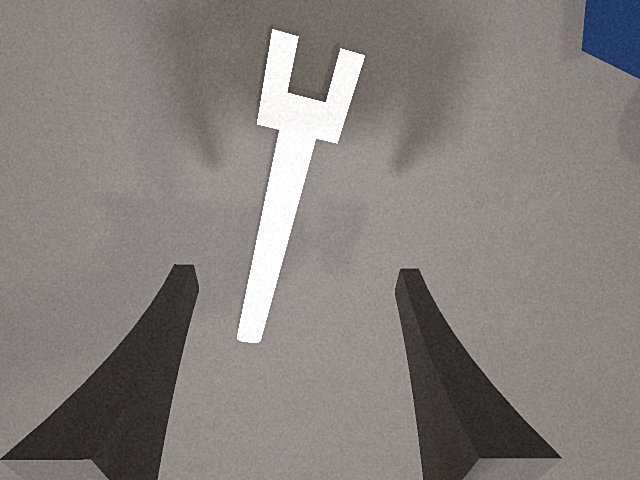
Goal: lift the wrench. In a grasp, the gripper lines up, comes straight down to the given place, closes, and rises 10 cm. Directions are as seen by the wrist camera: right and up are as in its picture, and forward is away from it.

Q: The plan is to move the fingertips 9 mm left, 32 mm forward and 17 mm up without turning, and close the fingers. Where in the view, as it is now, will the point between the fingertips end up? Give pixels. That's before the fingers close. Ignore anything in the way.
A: [283, 233]

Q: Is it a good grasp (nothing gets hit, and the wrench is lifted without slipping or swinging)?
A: No.

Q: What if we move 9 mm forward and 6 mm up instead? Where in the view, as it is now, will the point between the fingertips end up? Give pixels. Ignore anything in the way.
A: [299, 260]

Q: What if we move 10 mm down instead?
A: [298, 304]

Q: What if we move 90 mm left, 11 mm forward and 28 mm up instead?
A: [74, 205]

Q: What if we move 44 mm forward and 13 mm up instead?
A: [303, 241]

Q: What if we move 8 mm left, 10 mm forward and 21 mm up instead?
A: [280, 221]

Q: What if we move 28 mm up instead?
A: [298, 202]

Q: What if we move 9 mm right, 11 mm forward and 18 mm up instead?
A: [321, 230]

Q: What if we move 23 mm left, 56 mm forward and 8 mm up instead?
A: [258, 252]
